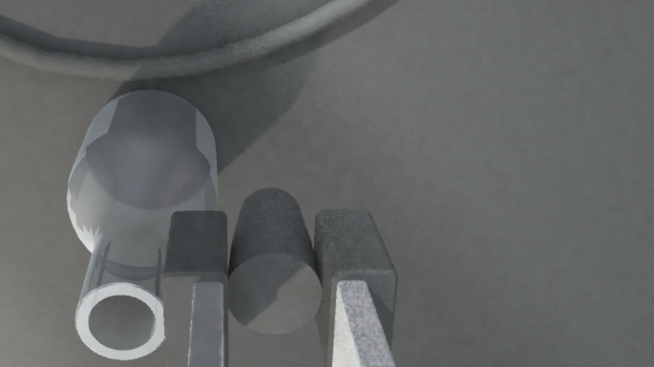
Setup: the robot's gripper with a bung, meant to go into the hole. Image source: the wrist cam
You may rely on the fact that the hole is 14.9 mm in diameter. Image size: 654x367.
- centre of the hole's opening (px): [122, 323]
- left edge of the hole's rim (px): [88, 322]
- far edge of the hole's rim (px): [122, 350]
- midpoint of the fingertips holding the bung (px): [270, 258]
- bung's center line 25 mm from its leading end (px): [273, 285]
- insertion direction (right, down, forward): [-0.04, -0.40, 0.92]
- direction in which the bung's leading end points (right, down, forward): [0.04, -0.40, 0.92]
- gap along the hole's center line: 6.0 mm
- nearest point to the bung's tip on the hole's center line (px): [119, 340]
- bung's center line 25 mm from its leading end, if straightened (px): [284, 285]
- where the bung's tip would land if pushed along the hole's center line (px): [267, 201]
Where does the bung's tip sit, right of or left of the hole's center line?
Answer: right
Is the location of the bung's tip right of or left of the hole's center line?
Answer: right
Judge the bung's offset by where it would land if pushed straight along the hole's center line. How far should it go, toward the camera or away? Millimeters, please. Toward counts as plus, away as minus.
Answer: -30.6 mm
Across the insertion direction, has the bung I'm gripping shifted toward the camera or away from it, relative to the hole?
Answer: It has shifted toward the camera.
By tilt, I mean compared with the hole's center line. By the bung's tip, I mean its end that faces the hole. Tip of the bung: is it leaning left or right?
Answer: Right.
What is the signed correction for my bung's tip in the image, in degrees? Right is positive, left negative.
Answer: -4.2°
